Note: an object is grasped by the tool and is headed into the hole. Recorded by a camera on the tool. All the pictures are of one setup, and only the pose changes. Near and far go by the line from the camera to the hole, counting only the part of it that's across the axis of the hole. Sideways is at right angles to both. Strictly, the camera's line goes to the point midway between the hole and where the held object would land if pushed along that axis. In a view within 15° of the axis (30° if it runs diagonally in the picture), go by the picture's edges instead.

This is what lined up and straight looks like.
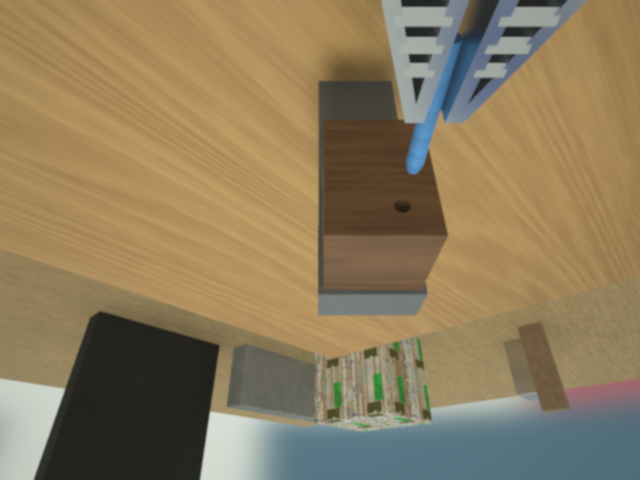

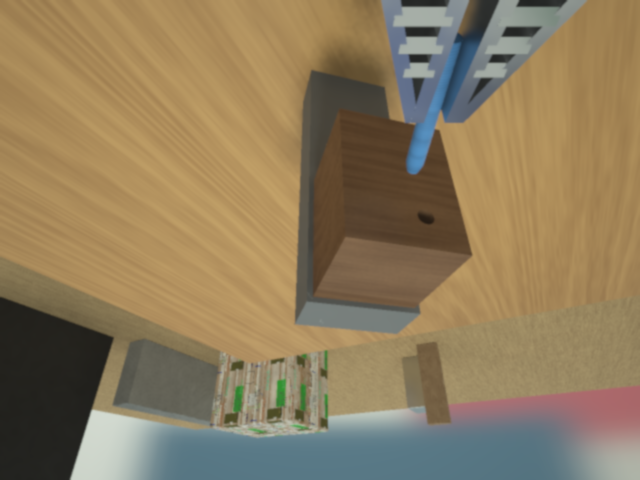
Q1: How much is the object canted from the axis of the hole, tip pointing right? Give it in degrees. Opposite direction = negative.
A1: 12
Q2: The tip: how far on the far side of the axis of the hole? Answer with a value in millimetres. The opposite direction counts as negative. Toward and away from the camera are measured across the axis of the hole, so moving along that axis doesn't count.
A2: 3.2
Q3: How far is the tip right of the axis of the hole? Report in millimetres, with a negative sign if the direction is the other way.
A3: -9.3
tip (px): (412, 169)

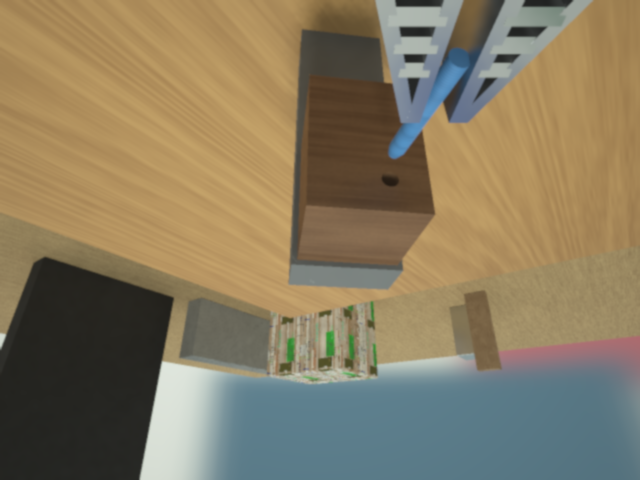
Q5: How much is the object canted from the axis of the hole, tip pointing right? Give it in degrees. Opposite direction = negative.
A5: -7
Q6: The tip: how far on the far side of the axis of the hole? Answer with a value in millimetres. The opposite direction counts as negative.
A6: 3.5
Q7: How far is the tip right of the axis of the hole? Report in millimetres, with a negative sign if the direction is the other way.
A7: -1.9
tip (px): (393, 153)
